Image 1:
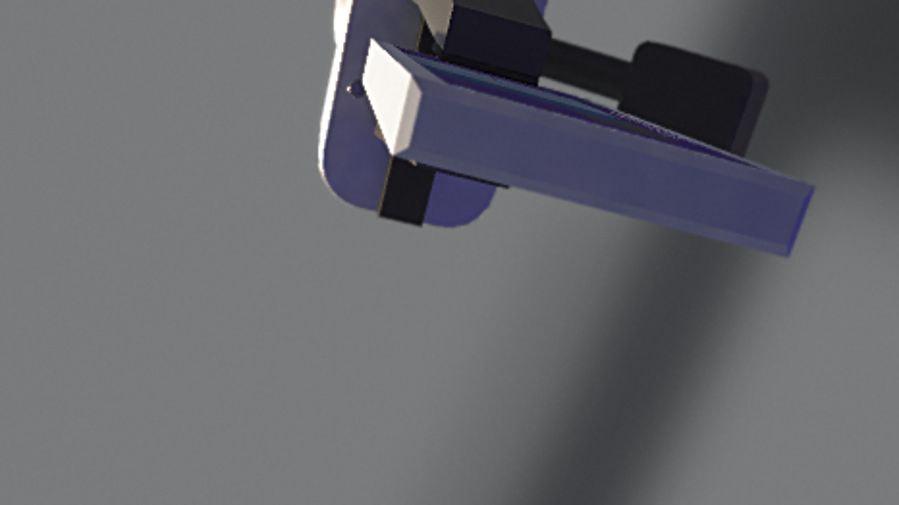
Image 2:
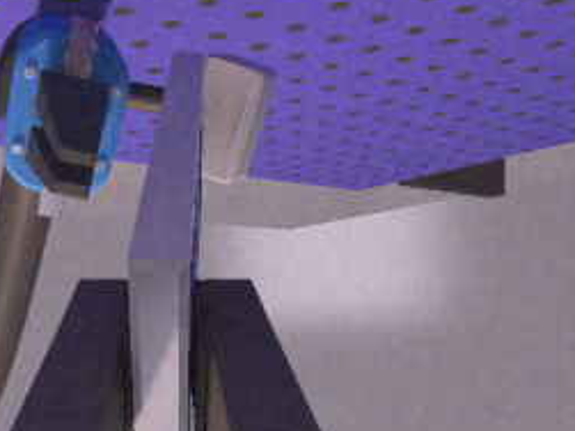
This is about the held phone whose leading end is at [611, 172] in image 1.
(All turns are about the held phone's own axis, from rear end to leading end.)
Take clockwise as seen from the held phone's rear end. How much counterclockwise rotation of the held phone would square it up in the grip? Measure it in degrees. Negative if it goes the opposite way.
-1
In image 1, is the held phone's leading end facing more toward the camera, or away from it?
toward
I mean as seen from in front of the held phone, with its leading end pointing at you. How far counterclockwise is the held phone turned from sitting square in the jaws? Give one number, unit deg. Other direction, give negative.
-1
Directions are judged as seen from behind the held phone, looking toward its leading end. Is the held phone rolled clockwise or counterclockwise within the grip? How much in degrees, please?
1 degree counterclockwise
